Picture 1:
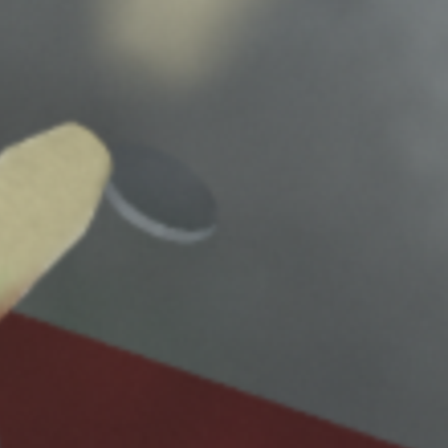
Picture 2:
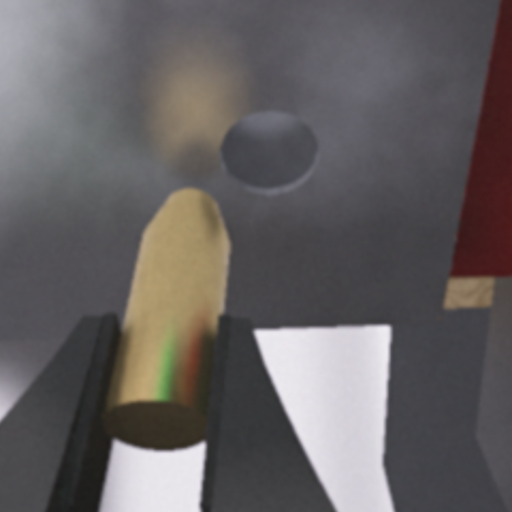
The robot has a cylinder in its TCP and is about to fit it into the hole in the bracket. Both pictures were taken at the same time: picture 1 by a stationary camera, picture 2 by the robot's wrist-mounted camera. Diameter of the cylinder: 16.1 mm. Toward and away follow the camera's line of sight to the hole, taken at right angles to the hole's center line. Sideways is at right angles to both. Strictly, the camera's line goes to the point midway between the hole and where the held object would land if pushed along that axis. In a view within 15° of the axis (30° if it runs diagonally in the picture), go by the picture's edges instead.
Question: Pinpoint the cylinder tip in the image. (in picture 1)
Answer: [83, 152]

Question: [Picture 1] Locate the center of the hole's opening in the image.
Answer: [157, 193]

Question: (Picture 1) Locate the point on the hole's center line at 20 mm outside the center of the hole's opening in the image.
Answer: [95, 289]

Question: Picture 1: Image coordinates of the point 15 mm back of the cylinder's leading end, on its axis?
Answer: [19, 215]

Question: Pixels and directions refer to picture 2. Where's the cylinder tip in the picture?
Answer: [192, 207]

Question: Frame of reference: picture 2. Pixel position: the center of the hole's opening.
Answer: [269, 154]

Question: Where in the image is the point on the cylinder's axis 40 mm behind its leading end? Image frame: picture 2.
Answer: [163, 391]

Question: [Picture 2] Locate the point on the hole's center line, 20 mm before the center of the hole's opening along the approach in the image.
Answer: [273, 214]

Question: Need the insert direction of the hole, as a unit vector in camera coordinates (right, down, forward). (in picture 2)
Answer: [-0.07, -0.56, 0.83]

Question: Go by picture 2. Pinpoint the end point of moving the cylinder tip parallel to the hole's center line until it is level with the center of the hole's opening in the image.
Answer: [194, 180]

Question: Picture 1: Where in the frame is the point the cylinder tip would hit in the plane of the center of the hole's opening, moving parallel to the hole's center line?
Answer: [112, 110]

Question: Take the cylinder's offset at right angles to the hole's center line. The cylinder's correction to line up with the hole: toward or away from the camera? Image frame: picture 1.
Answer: Away

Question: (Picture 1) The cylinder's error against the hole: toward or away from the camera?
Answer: Toward

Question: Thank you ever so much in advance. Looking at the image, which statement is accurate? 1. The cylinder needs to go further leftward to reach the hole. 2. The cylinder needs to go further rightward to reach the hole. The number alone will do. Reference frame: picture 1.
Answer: 2

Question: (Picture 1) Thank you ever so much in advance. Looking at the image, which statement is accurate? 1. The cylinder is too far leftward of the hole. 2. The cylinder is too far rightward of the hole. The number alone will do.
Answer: 1

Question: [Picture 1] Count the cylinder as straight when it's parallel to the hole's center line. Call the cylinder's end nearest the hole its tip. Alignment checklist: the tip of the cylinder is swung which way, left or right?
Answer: right

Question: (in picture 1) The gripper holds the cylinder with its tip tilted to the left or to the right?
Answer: The tip is tilted to the right.
